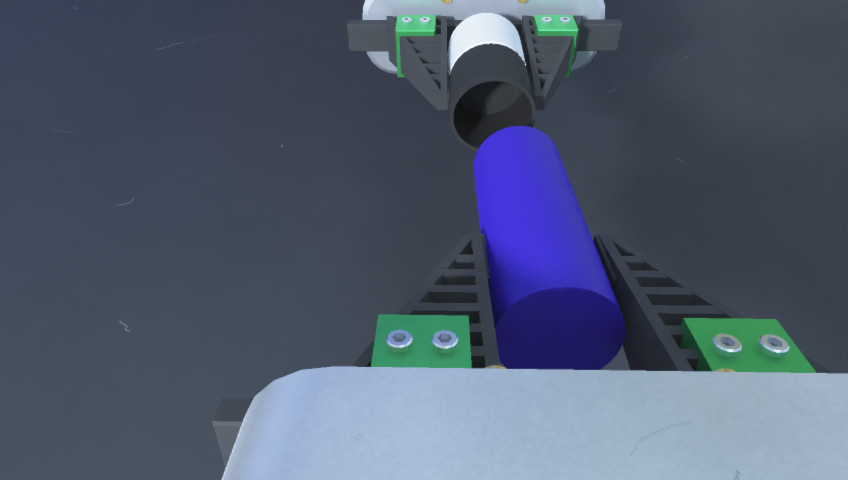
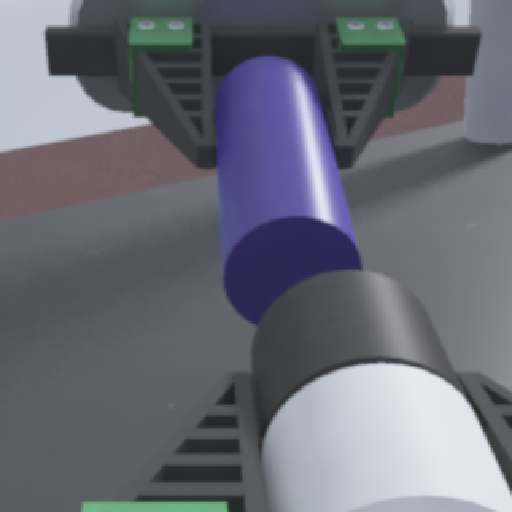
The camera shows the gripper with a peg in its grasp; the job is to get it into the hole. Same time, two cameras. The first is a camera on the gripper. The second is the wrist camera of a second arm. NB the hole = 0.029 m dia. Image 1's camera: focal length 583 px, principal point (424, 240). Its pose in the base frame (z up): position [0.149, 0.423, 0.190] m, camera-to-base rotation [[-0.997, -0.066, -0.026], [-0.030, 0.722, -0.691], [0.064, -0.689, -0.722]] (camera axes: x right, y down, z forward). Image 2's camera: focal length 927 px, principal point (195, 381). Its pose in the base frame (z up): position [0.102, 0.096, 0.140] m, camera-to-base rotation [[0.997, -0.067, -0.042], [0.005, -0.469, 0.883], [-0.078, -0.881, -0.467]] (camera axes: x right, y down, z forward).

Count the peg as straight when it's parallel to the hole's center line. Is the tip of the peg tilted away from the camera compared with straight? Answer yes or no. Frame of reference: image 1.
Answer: yes
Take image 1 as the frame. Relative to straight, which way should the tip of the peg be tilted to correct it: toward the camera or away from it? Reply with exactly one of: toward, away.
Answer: toward
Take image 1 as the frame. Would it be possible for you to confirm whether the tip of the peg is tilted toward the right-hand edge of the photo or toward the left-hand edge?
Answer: It is tilted toward the left-hand edge.
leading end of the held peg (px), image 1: (516, 165)
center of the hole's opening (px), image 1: (492, 117)
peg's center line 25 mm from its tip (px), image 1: (525, 204)
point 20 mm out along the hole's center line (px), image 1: (496, 147)
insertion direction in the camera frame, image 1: [0.03, -0.67, 0.74]
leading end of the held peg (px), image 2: (292, 277)
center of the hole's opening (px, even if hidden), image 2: (342, 353)
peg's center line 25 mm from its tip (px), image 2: (282, 214)
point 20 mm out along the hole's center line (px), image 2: (328, 301)
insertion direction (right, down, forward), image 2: [0.00, 0.53, -0.85]
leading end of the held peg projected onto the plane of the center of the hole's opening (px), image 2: (308, 353)
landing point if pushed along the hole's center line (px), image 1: (508, 117)
